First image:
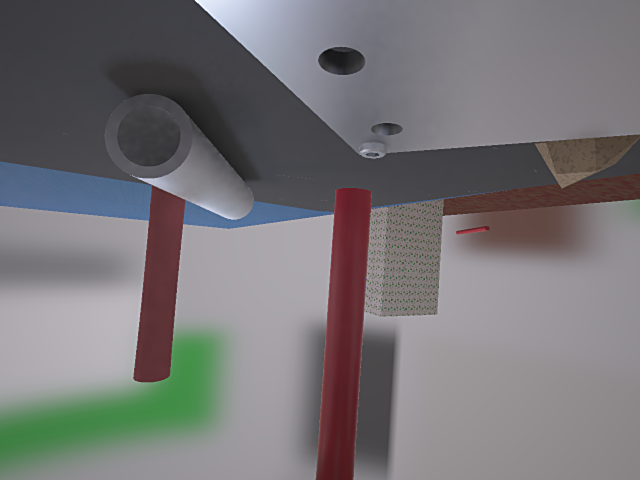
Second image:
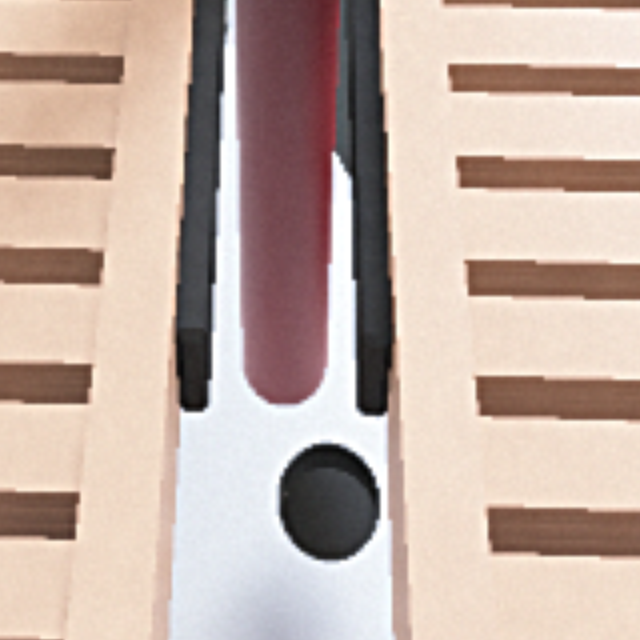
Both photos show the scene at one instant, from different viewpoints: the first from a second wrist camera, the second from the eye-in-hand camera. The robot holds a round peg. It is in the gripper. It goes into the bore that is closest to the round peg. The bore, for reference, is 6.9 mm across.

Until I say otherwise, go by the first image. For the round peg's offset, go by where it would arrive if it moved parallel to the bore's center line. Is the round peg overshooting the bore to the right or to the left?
right

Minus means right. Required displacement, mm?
3.0 mm
